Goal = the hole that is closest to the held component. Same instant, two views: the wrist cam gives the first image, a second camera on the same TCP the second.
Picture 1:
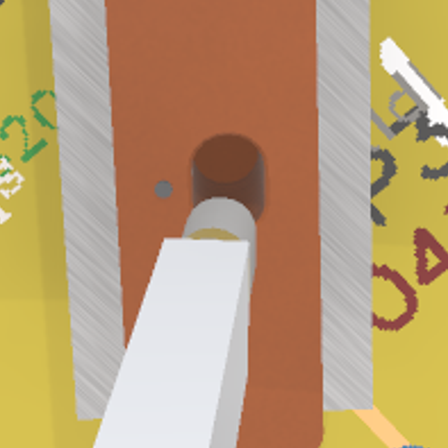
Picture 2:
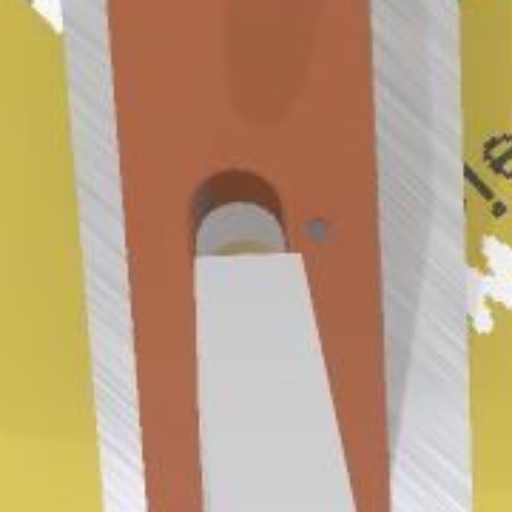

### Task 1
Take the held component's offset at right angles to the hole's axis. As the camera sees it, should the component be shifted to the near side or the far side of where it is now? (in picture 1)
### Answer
the near side
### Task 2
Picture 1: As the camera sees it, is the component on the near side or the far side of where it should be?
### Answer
the far side
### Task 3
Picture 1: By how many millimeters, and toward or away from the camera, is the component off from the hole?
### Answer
2 mm away from the camera.
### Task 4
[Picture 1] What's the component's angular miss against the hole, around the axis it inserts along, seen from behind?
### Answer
2 degrees clockwise
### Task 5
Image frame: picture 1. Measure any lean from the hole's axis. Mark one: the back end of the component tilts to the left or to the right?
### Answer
left
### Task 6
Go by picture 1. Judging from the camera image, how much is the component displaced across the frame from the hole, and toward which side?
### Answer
1 mm toward the left
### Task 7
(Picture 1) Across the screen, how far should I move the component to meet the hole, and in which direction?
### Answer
1 mm to the right
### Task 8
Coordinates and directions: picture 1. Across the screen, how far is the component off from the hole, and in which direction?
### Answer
1 mm to the left
